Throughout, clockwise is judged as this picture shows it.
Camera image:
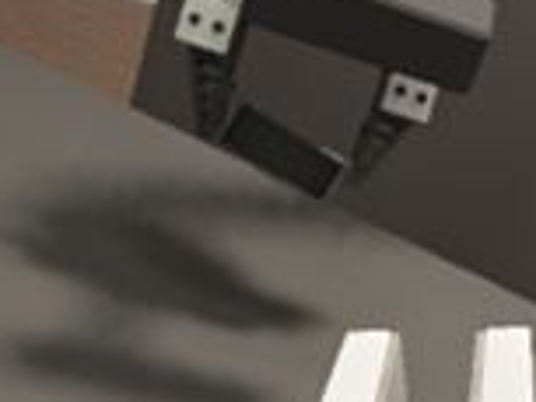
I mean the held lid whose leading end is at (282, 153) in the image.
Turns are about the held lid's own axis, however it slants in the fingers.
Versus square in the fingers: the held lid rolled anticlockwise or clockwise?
Clockwise
